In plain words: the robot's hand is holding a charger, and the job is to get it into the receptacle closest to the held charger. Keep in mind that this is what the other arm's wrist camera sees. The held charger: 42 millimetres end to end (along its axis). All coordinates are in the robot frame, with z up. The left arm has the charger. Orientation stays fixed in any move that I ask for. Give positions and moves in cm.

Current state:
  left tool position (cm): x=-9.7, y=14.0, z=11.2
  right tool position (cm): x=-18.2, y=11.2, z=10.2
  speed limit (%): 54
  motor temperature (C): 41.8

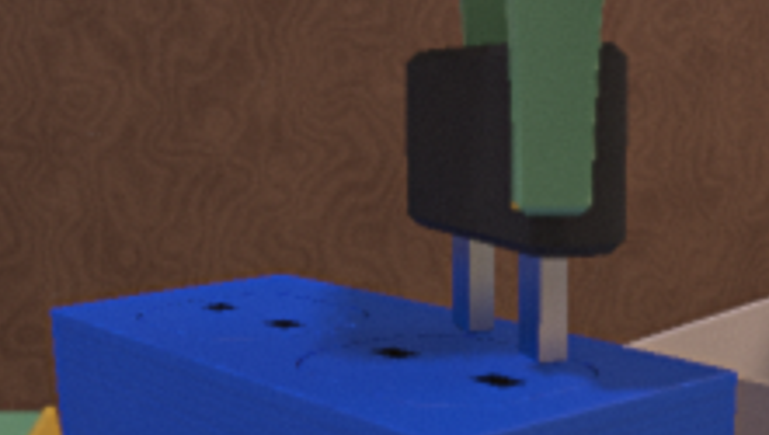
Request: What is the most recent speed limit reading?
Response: 54%
